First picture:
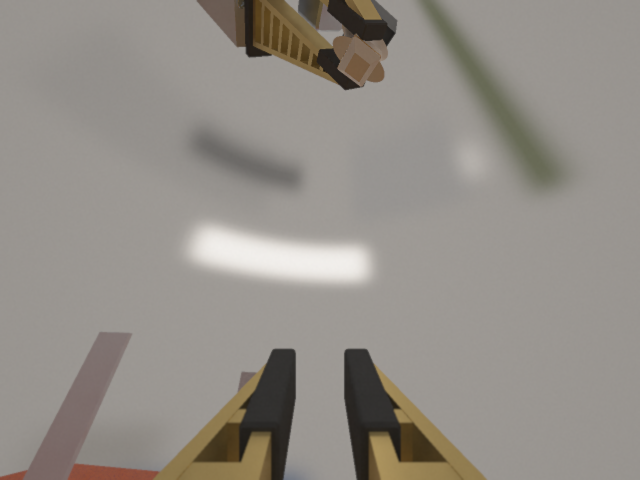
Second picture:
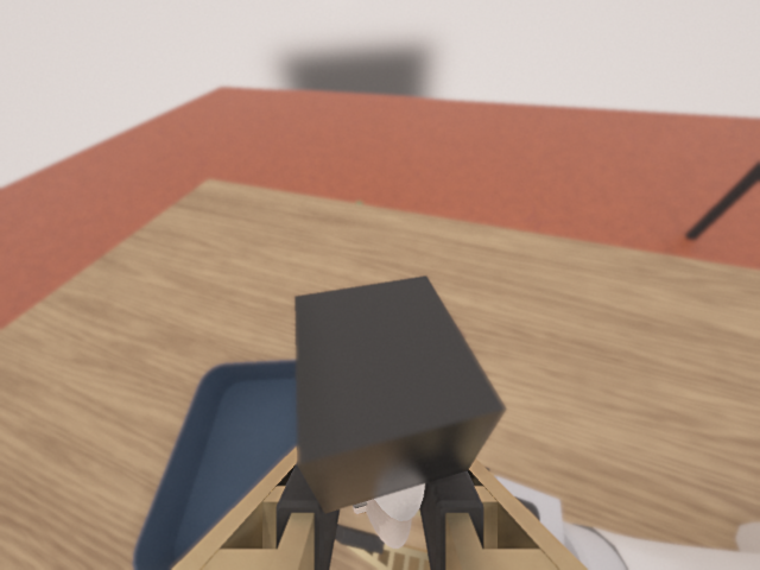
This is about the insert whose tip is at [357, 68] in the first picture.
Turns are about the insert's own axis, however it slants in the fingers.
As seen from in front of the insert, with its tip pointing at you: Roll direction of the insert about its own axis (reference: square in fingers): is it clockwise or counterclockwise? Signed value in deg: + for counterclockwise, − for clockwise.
-14

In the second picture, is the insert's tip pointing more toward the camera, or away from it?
Away

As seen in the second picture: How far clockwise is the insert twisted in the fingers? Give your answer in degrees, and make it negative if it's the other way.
-14

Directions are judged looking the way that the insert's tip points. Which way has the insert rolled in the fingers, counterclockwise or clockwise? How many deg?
14° counterclockwise
